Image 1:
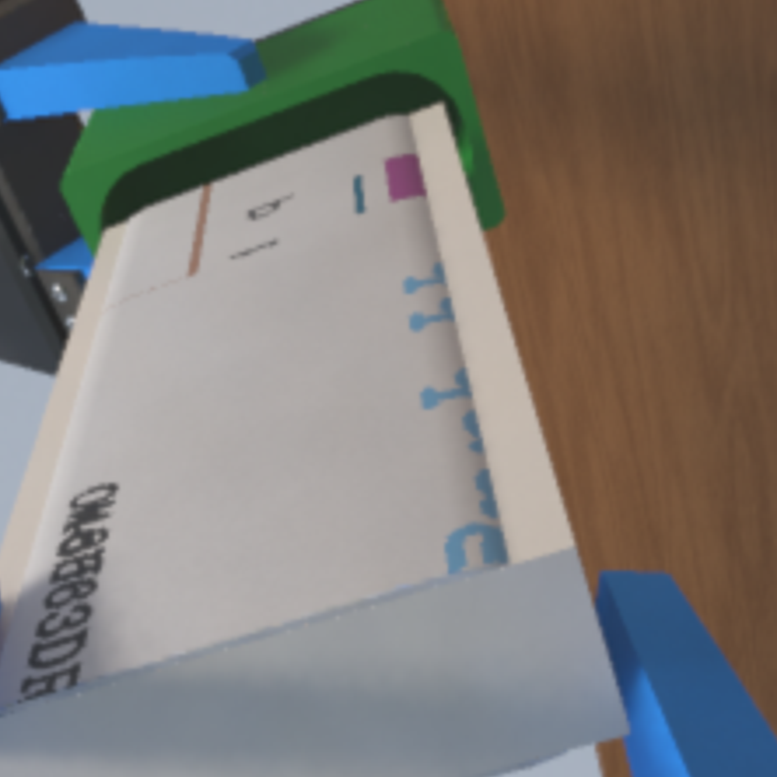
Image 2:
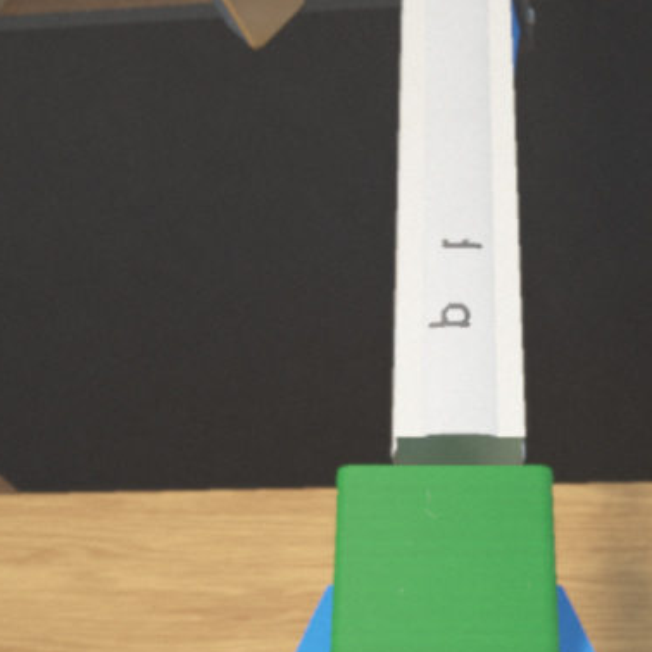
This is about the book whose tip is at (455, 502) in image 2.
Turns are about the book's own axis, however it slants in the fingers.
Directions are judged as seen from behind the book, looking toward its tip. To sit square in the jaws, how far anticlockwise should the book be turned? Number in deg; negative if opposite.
-21
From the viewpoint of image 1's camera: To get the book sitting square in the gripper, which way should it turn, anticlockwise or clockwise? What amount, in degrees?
clockwise, 21 degrees
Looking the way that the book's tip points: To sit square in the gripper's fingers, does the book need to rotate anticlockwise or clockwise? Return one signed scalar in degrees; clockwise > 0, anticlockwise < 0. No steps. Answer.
+21
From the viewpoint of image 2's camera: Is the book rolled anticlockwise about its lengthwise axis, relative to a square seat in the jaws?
no
